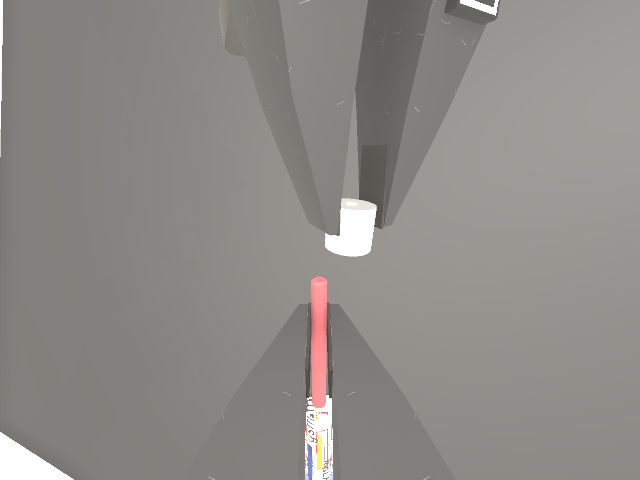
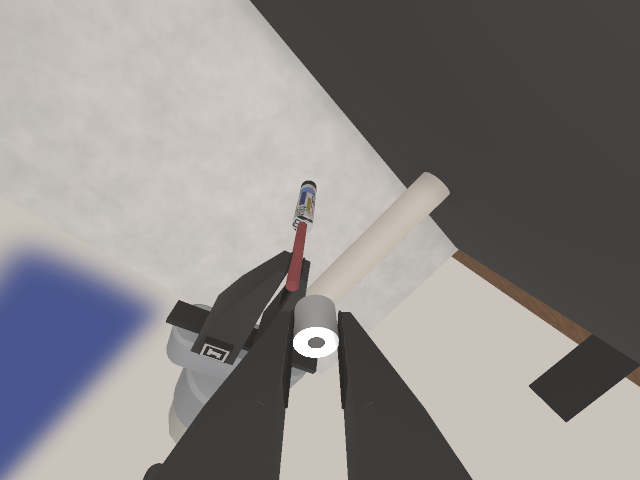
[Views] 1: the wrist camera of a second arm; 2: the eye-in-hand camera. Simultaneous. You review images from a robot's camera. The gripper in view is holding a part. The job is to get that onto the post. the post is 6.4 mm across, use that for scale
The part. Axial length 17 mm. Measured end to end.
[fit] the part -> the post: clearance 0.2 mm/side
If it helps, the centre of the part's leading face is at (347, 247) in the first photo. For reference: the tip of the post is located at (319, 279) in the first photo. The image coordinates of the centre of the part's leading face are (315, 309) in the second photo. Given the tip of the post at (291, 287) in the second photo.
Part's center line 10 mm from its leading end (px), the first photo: (350, 222)
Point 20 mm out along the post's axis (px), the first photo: (319, 230)
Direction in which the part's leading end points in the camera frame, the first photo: [-0.07, 0.94, 0.33]
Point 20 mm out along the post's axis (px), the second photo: (286, 319)
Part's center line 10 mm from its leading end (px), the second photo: (315, 327)
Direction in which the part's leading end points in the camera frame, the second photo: [-0.04, -0.50, 0.86]
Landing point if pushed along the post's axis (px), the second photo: (316, 291)
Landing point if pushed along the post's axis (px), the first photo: (346, 274)
